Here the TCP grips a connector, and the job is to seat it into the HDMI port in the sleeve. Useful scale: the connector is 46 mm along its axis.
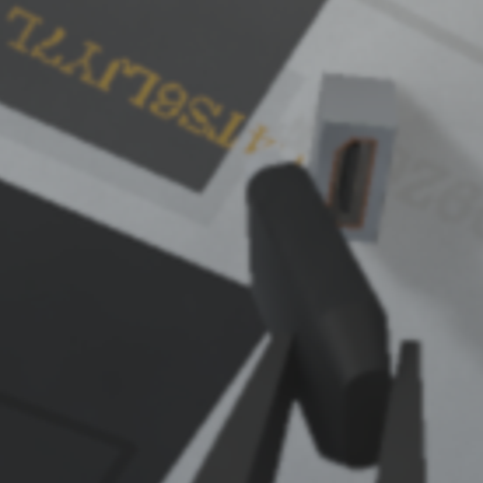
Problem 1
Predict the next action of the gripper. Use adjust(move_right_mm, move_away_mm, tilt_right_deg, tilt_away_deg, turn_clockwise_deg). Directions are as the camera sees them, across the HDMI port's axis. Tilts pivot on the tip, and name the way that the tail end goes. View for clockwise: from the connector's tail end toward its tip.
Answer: adjust(12.1, 3.3, -17, 2, 9)
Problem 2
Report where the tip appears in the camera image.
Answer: x=262, y=194
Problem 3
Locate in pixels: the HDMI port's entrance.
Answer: x=350, y=183
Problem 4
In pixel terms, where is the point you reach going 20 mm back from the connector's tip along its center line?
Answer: x=302, y=278
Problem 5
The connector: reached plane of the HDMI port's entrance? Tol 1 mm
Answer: no
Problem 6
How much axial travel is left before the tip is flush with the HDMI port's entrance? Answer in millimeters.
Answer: 7.7 mm
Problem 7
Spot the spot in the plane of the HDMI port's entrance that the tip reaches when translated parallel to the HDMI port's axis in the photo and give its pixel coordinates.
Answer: x=264, y=163
